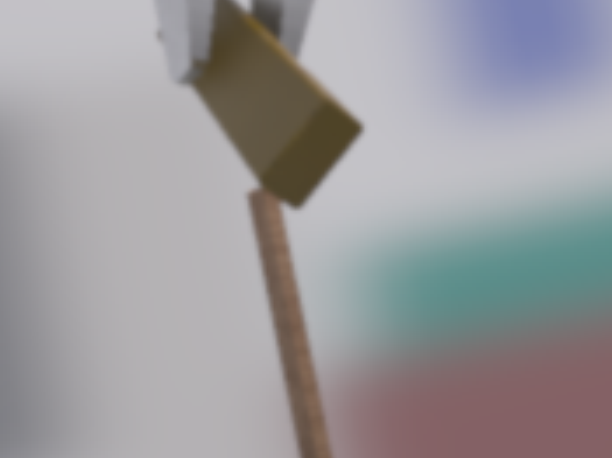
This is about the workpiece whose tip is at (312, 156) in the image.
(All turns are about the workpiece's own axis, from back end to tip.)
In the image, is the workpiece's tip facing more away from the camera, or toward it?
toward

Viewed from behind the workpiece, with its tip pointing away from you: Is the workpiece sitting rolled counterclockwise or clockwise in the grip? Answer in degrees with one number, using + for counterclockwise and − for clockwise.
25

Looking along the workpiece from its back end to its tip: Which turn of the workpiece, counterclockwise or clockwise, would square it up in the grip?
clockwise

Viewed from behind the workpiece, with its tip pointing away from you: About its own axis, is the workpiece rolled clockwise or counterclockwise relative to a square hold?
counterclockwise
